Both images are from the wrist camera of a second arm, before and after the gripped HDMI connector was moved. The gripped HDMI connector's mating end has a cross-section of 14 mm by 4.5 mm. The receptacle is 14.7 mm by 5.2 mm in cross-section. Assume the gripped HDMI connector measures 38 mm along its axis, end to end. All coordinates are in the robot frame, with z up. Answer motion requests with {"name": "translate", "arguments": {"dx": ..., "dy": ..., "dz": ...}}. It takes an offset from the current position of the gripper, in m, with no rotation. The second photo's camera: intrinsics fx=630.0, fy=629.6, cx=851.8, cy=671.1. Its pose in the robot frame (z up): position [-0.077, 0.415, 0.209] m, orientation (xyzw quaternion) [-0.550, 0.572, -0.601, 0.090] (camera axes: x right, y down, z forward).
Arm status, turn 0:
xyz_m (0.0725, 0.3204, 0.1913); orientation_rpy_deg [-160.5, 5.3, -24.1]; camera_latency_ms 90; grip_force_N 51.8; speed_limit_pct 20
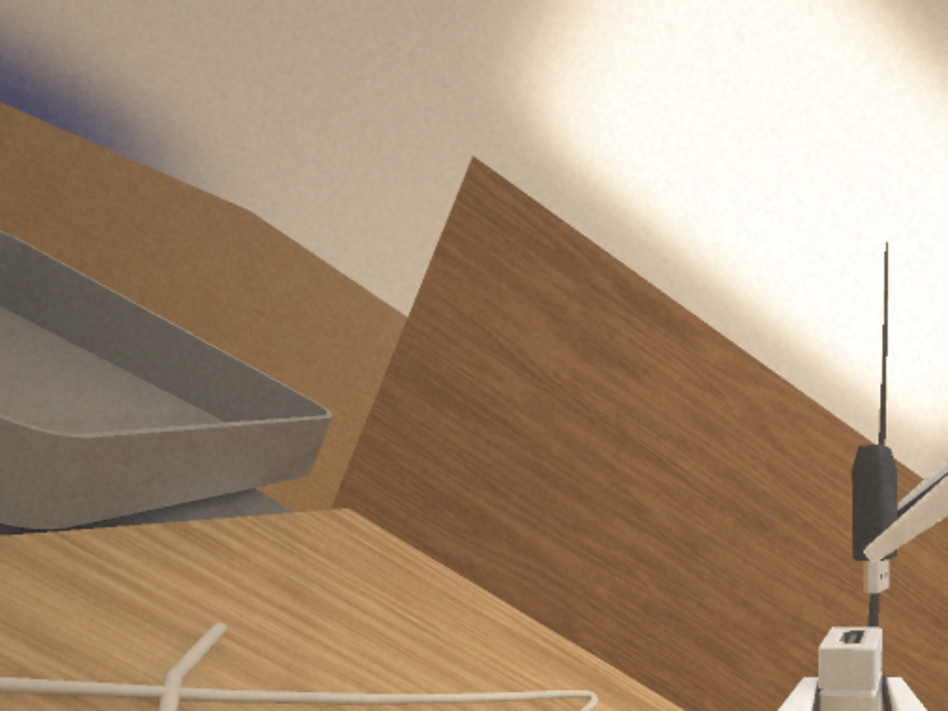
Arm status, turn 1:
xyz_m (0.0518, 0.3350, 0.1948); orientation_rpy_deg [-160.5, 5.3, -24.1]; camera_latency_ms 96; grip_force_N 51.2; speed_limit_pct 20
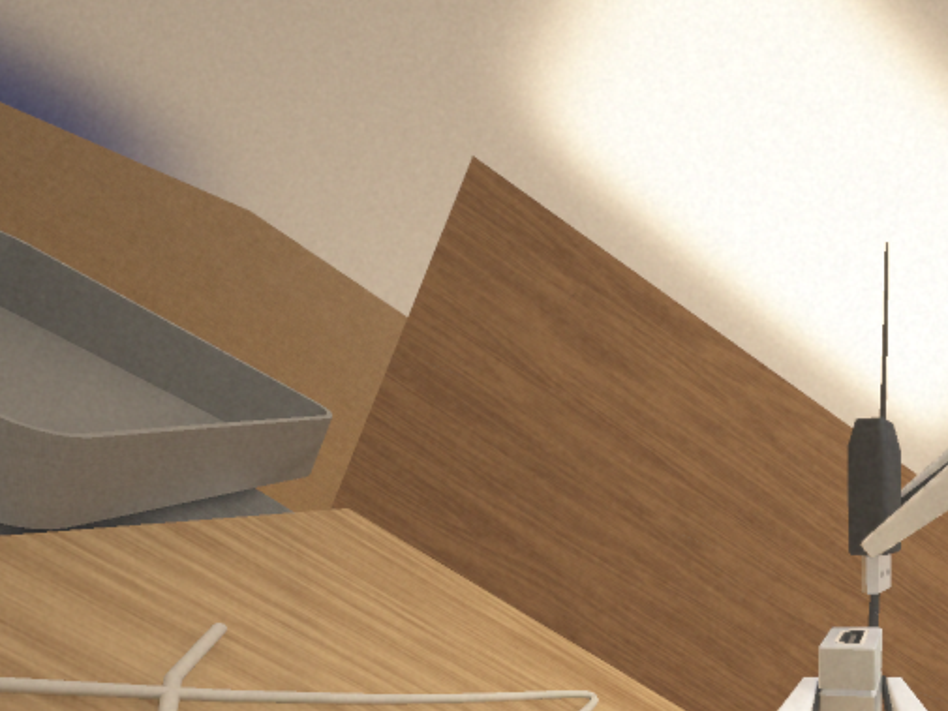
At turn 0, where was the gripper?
(0.0725, 0.3204, 0.1913)
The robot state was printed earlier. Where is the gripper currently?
(0.0518, 0.3350, 0.1948)
